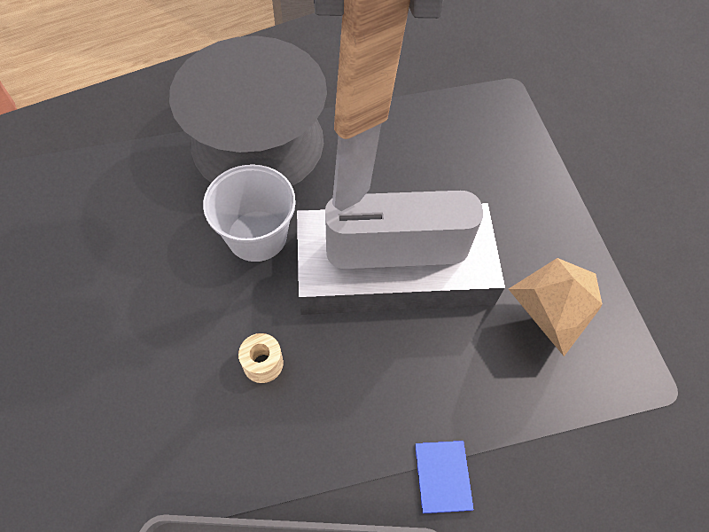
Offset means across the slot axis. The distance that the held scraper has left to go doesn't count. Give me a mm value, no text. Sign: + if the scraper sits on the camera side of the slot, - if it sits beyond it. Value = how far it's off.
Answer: -4
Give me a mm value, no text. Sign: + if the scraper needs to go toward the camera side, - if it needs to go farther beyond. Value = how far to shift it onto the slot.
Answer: 4
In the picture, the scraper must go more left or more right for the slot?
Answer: More right
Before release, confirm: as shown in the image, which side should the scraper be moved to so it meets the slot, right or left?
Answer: Right
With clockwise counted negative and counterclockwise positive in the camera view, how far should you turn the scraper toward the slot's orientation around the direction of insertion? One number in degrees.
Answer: -30°
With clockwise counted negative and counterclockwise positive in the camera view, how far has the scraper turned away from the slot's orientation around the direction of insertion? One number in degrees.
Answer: +30°
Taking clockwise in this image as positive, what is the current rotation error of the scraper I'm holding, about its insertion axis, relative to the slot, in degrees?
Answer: -30°
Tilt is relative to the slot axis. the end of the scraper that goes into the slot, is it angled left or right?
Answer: left
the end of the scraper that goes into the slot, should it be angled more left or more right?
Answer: right
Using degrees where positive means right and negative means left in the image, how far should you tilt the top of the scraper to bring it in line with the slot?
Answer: -3°
